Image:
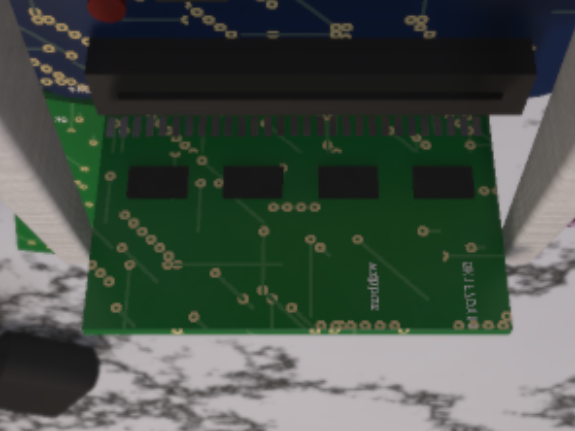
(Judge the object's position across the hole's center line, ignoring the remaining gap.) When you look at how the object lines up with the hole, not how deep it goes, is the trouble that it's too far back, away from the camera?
Yes

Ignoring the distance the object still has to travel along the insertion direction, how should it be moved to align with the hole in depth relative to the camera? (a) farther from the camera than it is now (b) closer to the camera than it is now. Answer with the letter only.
b

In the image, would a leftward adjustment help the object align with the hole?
No

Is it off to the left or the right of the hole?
left
